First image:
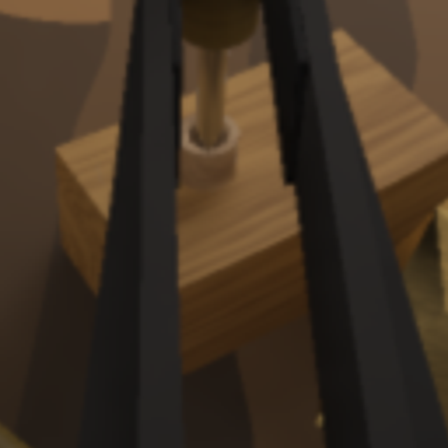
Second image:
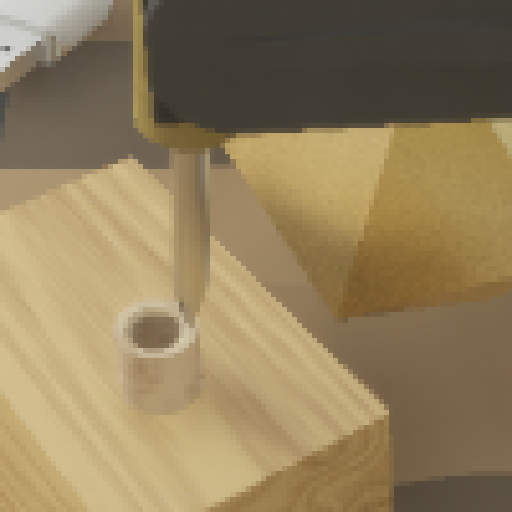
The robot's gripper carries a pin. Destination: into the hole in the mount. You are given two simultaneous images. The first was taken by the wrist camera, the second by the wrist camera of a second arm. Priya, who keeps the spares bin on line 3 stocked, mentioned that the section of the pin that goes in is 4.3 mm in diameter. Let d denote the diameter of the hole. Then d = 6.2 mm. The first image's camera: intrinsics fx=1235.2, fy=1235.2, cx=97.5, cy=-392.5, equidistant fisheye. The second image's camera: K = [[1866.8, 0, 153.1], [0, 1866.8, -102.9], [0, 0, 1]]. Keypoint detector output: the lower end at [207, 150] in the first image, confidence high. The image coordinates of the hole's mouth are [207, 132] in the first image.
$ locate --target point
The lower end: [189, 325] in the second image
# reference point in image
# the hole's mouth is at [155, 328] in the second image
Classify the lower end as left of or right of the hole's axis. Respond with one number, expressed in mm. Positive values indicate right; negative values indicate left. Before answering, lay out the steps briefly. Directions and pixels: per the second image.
Lower end at [189, 325], hole at [155, 328]
Gap along the axis ≈ 0.2 mm
Pushed straight in, it lands at [190, 326]
Its miss has a component of 34.4 px right
Scale that way ≈ 8.64 px/mm
Offset = 34.4 / 8.64 = 4.0 mm
=> 4.0
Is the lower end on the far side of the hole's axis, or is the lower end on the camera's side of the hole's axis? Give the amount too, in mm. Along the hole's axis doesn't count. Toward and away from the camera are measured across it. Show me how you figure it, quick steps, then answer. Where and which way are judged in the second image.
The second image: lower end at [189, 325], hole at [155, 328]
The first image: lower end at [207, 150], hole at [207, 132]
Let g be the gap along the axis, d the offset away from the second image's camera, and s the offset to the right in the second image
s ≈ 4.0 mm
In the second image it looks -0.1 mm out along the axis: 0.74 g + 0.68 d - 0.01 s = -0.1
In the first image it looks 0.1 mm across the axis (right is positive): 0.99 d + 0.12 s = 0.1
Solving: g = 0.3 mm, d = -0.4 mm
=> 0.4 mm to the camera's side
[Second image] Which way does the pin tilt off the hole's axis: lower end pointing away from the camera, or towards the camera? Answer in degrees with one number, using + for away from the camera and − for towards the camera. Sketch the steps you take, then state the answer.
If it were straight, the pin would be seen about 47° from end-on
It's seen about 47° from end-on
Its tail end leans 47 - 47 = 0°
=> 0
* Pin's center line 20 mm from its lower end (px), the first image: [212, 66]
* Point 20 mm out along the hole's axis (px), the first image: [212, 41]
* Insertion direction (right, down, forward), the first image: [0.02, 0.93, 0.38]
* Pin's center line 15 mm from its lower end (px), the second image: [190, 224]
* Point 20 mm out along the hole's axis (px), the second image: [140, 192]
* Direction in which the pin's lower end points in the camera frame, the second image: [0.01, 0.87, 0.50]
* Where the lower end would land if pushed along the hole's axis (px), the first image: [207, 151]
